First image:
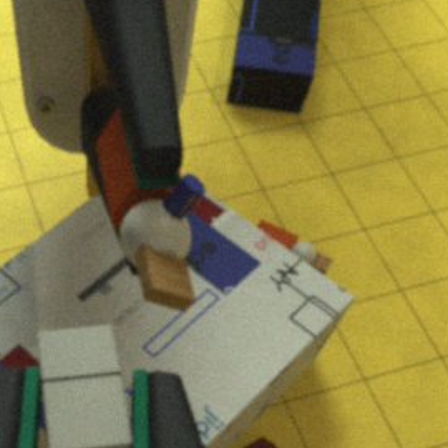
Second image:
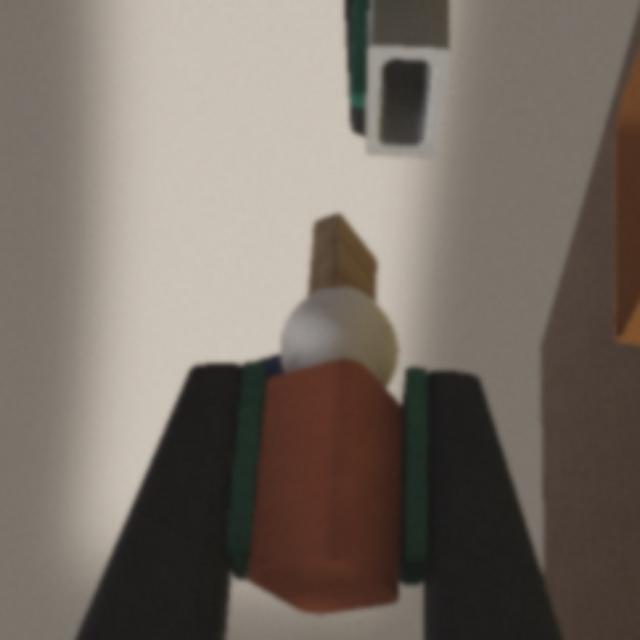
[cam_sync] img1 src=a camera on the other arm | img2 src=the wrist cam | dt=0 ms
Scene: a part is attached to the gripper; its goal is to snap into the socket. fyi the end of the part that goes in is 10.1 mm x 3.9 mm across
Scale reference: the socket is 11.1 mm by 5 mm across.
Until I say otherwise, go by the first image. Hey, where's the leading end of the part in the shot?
(170, 300)

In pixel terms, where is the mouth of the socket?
(74, 341)

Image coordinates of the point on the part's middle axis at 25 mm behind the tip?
(147, 203)

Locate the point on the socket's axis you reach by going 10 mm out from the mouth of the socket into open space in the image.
(69, 300)

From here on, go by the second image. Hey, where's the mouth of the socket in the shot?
(405, 105)

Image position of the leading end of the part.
(346, 241)

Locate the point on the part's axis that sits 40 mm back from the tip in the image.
(327, 546)

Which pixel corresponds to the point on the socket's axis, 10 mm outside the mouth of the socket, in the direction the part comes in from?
(404, 177)

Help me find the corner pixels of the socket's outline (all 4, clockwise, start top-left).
(383, 59), (433, 61), (424, 147), (379, 145)

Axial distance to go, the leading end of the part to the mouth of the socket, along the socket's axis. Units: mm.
2.7 mm

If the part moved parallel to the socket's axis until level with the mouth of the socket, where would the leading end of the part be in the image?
(347, 224)

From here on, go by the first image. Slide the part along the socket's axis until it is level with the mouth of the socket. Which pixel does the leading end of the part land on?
(172, 311)

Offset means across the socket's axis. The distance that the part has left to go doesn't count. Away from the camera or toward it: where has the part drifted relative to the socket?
Toward it

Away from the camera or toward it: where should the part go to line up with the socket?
Away from it

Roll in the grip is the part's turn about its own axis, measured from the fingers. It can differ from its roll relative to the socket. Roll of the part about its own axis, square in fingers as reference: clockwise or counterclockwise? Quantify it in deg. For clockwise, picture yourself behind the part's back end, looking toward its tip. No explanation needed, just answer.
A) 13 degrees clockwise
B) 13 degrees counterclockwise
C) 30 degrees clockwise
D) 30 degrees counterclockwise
D

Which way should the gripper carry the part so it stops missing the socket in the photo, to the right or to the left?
It should carry it to the left.

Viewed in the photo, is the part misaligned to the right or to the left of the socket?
Right

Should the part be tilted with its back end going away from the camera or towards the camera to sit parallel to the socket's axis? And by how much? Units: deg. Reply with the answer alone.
away, 1 degree

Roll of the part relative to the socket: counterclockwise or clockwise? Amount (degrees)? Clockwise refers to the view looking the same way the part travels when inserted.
counterclockwise, 30 degrees
